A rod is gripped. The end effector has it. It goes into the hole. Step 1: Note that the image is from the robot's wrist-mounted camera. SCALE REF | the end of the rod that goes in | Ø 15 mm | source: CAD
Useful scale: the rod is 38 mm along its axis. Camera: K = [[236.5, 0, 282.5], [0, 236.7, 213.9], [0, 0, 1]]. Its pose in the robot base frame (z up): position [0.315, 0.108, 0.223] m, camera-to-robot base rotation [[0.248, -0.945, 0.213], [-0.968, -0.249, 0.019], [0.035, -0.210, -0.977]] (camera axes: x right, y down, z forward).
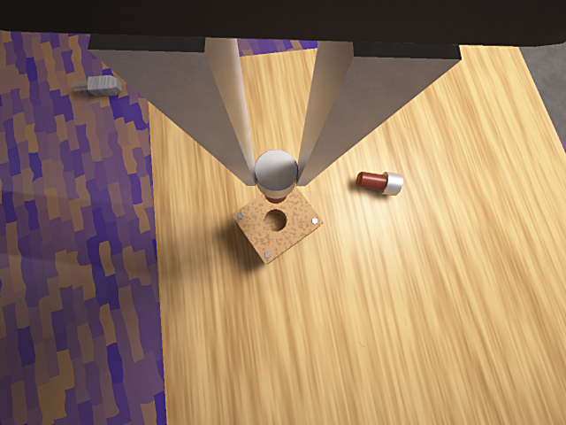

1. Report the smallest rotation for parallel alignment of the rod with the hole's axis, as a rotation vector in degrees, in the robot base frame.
[0, 0, 0]
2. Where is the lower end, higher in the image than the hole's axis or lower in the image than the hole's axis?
Higher
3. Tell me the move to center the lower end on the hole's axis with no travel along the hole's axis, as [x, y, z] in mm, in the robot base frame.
[-9.0, -2.4, 0.0]
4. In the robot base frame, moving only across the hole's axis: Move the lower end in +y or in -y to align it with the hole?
-y
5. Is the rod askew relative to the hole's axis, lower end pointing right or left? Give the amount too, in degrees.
0 degrees
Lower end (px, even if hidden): [275, 193]
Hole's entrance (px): [275, 220]
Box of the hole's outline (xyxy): [264, 209, 286, 231]
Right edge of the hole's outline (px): [286, 220]
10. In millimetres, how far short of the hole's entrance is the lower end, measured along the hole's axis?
Unclear when looking along the axis: roughly 33 to 54 mm. A side view would help.
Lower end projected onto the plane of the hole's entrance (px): [275, 209]
